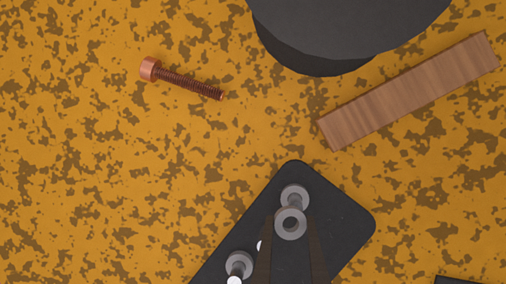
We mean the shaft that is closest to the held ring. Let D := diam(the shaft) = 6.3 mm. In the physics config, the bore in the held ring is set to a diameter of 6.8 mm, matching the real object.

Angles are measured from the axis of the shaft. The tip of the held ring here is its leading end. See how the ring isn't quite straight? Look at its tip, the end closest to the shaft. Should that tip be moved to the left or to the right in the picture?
Right
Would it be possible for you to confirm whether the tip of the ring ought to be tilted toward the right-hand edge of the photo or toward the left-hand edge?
It ought to be tilted toward the right-hand edge.
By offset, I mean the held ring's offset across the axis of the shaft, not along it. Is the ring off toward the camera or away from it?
away
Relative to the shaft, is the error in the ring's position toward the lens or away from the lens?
Away from the lens
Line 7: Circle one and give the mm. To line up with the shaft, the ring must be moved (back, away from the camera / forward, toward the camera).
Forward, toward the camera, 4 mm
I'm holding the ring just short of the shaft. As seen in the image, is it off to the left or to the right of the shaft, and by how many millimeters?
To the left, 3 mm
